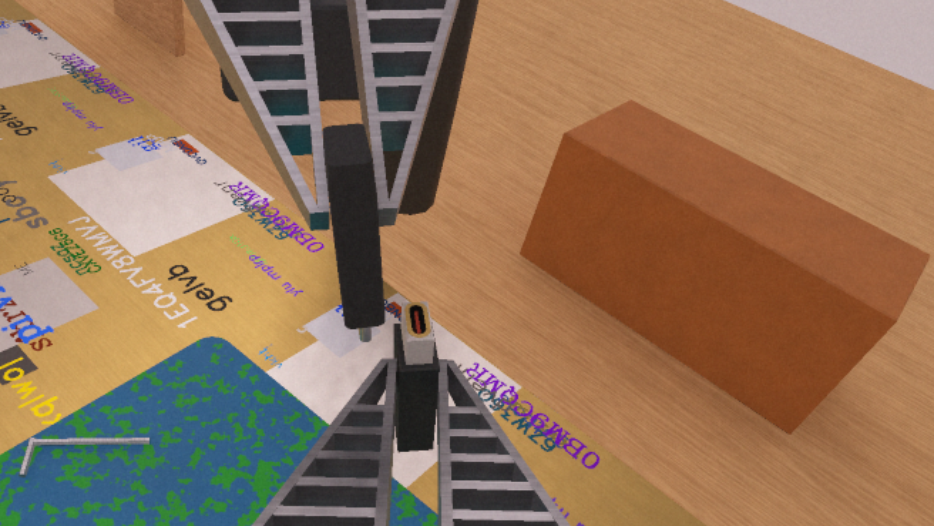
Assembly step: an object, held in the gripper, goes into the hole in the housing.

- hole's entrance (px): (417, 319)
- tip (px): (364, 329)
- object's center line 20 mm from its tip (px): (356, 252)
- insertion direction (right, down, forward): [-0.04, 0.70, 0.71]
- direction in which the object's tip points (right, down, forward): [0.01, 0.73, 0.68]
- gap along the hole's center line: 2.3 mm
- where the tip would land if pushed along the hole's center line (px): (364, 336)
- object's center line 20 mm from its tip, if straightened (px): (362, 255)
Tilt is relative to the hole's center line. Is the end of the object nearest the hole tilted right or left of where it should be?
right
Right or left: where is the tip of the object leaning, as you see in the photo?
right
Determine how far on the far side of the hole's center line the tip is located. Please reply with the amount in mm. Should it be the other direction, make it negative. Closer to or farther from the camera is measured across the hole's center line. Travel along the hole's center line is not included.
-5.3
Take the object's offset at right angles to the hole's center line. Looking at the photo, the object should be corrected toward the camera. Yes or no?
No
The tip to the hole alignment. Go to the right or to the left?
right
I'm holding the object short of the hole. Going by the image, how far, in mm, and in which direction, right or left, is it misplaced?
11.3 mm, left
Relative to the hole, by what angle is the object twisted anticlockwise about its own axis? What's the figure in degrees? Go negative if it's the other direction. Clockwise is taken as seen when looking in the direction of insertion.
3
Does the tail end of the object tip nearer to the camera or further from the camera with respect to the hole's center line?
further
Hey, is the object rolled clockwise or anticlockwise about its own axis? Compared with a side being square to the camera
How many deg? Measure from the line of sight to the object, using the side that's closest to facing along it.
3° anticlockwise
